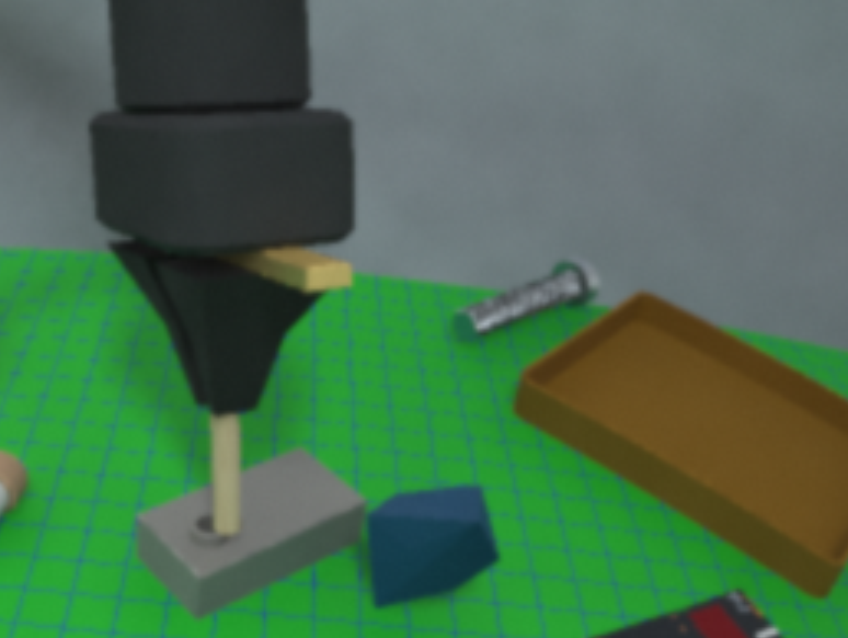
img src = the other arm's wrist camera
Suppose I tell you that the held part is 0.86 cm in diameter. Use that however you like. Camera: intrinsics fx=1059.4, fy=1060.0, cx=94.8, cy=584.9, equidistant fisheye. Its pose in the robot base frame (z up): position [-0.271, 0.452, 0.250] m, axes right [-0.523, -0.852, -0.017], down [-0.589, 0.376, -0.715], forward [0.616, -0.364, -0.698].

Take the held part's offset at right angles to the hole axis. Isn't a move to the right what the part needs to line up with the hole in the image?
No
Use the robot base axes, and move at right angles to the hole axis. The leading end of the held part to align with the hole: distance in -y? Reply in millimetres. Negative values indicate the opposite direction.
-1.2
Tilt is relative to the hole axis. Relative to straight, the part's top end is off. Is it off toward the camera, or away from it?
away
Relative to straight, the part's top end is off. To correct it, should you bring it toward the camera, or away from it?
toward
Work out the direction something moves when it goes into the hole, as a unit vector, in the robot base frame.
[0.00, 0.00, -1.00]
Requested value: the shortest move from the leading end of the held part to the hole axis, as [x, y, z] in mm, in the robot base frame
[7.7, 1.2, 0.0]
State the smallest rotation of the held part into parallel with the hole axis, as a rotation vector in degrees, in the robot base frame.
[-6, -15, 0]
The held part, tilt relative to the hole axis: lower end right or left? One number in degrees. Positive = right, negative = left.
5
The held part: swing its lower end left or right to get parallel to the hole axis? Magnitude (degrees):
left, 5°
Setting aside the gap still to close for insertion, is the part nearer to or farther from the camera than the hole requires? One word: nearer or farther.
nearer
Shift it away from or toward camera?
Away
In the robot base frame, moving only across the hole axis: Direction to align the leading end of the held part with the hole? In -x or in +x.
+x
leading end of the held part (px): x=227, y=528
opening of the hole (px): x=209, y=524
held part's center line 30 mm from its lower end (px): x=225, y=440
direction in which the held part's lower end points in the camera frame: [0.07, 0.88, 0.47]
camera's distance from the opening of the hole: 34.6 cm
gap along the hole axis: 3.3 mm
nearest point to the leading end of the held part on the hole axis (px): x=210, y=516
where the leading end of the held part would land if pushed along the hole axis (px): x=226, y=536
